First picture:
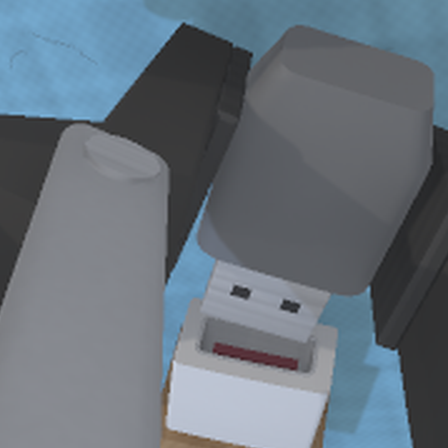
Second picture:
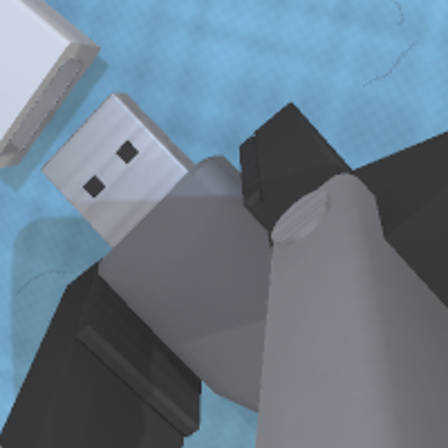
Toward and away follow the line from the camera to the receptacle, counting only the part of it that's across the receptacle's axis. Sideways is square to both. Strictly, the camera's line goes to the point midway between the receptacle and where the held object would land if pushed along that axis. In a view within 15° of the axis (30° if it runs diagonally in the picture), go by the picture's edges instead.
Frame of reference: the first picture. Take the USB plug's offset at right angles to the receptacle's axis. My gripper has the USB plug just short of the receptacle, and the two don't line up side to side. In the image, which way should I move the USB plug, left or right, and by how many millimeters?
Right, 0.9 mm
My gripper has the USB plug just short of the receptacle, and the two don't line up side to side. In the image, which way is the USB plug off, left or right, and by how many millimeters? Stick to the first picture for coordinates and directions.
Left, 0.9 mm
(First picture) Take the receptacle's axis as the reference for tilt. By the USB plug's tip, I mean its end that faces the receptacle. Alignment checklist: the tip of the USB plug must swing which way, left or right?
right
